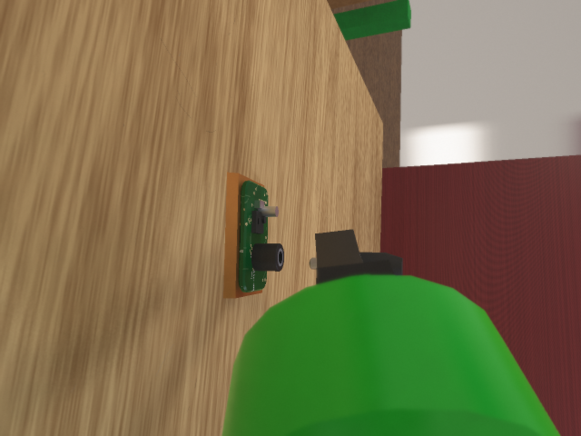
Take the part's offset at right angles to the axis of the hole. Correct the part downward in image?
No

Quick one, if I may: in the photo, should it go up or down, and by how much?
Up, 2.5 mm

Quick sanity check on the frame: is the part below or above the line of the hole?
Below
